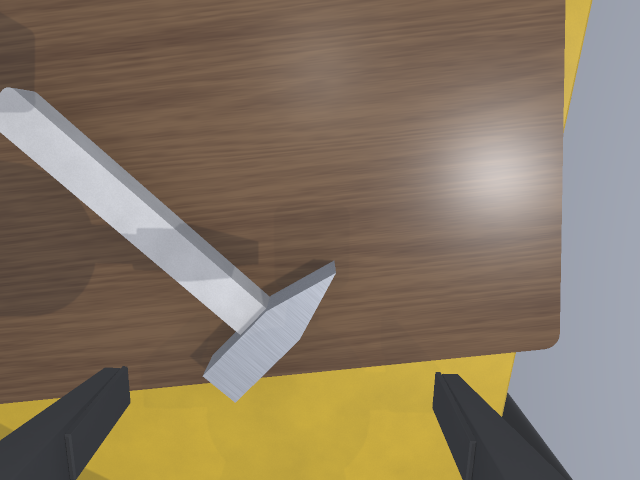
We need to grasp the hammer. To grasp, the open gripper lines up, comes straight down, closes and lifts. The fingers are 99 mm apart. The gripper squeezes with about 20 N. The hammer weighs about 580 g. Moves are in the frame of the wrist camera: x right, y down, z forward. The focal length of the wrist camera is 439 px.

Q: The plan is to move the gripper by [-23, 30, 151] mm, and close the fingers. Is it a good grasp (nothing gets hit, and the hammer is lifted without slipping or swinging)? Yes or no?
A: No

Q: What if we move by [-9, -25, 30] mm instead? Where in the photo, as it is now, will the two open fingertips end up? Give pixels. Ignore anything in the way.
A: [139, 296] and [390, 301]

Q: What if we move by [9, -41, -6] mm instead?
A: [149, 257] and [467, 264]
